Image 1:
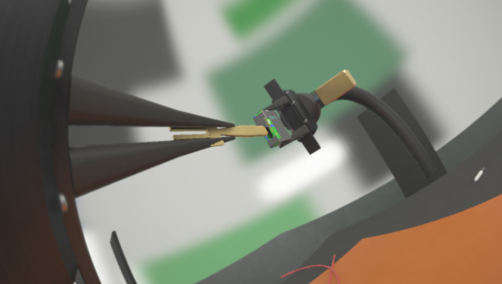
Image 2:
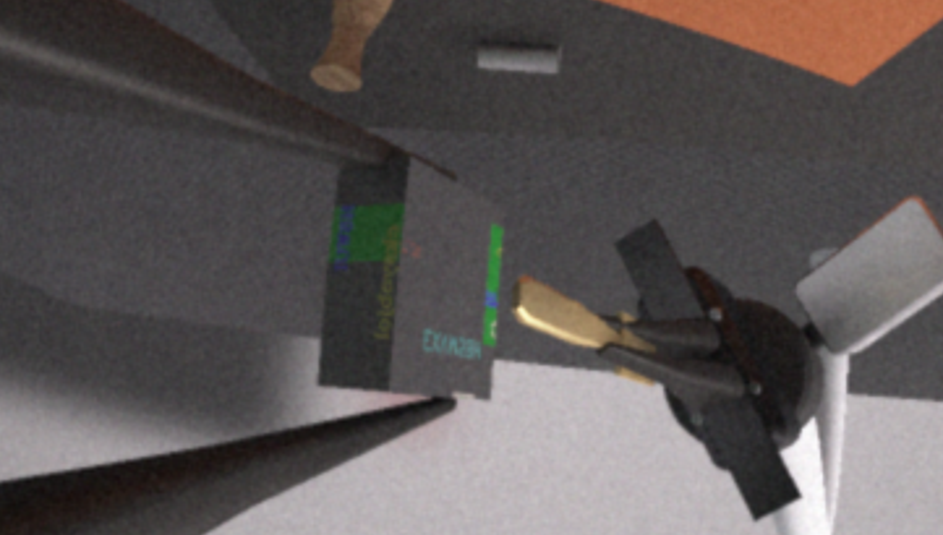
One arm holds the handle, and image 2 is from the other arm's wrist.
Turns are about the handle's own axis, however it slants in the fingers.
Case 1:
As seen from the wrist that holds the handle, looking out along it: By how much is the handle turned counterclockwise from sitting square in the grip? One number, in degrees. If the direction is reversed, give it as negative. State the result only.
29
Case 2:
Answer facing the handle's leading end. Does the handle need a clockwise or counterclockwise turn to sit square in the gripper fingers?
counterclockwise
